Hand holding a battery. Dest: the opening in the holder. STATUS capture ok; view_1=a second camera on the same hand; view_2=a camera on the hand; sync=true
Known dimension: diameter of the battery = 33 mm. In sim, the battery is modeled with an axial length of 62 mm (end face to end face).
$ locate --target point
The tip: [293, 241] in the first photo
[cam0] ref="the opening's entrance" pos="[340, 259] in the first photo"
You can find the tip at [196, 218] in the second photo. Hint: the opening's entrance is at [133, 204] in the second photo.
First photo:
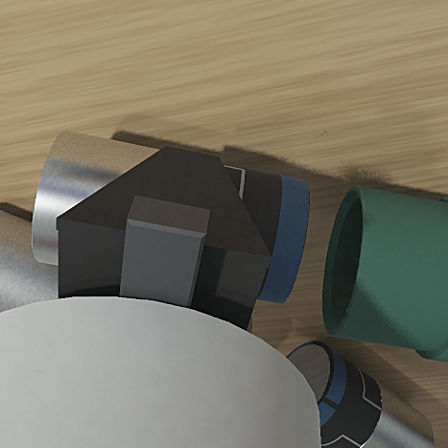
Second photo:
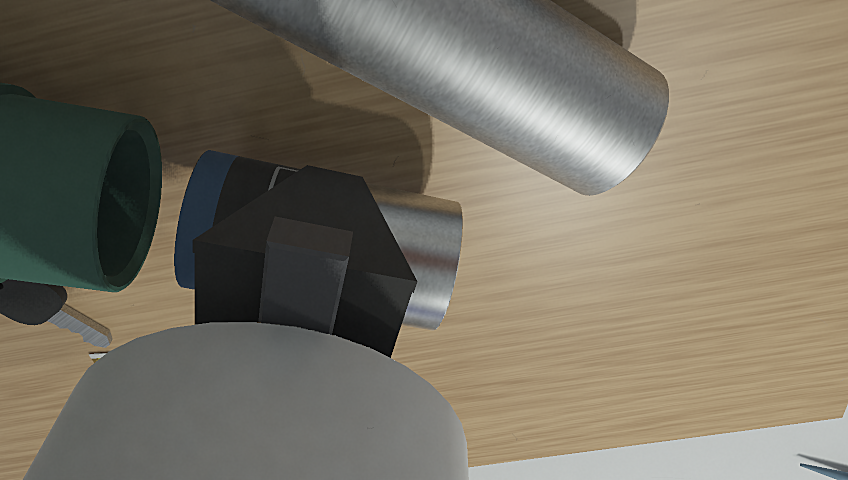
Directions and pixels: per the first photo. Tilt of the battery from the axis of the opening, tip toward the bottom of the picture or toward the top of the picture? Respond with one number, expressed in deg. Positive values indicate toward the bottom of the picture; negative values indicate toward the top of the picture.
1
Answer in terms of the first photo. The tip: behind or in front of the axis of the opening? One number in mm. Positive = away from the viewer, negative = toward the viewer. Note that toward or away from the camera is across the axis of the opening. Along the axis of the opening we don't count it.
-0.6
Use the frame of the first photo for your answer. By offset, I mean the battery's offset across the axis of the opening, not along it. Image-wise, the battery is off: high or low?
High
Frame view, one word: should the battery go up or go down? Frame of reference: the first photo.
down
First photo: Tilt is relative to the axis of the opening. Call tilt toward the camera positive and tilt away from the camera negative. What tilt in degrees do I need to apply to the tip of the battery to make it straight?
+2°
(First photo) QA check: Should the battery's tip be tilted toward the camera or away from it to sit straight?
The tip should be tilted 2° toward the camera.
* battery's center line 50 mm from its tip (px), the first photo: [99, 204]
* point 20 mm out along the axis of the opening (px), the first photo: [267, 247]
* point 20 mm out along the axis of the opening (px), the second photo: [223, 218]
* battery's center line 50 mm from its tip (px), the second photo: [402, 257]
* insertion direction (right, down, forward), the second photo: [-0.98, -0.15, -0.15]
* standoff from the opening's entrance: 13.5 mm
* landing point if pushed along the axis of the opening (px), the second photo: [136, 209]
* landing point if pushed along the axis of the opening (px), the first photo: [342, 250]
